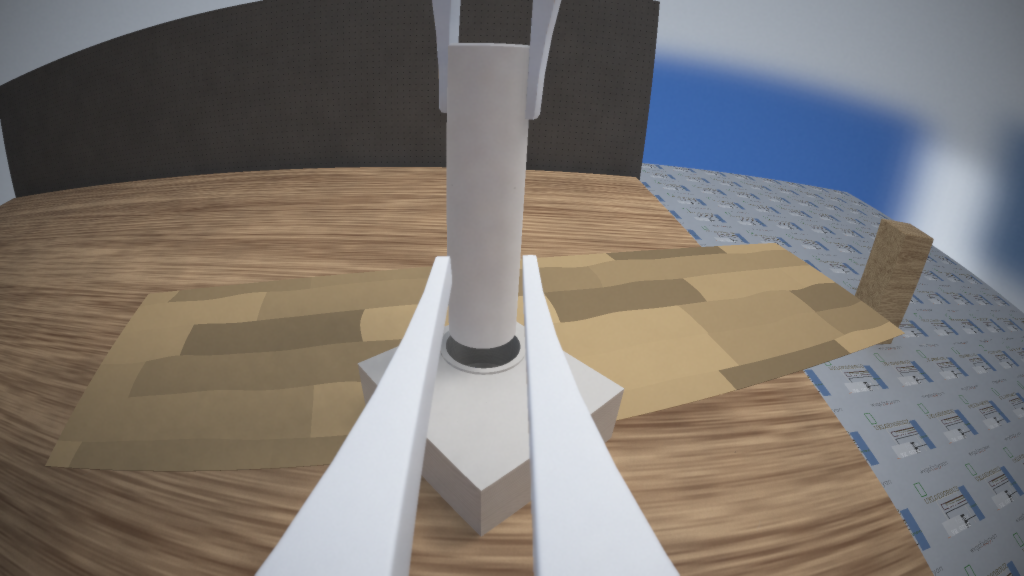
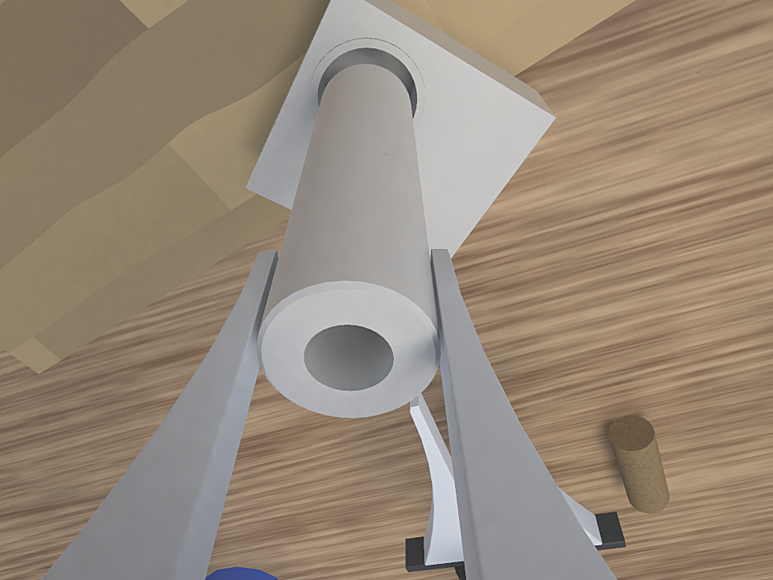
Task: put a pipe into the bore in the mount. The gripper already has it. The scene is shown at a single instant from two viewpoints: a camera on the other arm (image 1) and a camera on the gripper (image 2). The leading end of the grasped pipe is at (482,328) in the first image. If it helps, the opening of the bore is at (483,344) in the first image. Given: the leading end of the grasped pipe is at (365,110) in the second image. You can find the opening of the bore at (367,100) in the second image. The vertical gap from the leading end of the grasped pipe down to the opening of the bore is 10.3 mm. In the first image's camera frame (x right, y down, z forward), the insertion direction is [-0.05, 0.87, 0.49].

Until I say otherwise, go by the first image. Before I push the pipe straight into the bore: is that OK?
Yes. It's lined up and straight, so guide it straight in.
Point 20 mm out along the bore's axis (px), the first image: (483,311)
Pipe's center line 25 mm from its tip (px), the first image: (483,284)
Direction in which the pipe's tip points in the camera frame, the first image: [-0.05, 0.87, 0.49]
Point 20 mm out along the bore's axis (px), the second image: (366,118)
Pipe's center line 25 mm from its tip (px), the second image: (364,136)
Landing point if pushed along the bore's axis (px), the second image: (366,101)
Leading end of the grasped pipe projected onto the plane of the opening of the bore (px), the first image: (482,345)
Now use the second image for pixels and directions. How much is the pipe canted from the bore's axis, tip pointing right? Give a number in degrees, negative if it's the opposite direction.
0
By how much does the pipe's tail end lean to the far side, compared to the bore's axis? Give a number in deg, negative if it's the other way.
0
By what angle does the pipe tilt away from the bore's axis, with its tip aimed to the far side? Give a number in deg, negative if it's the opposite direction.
0
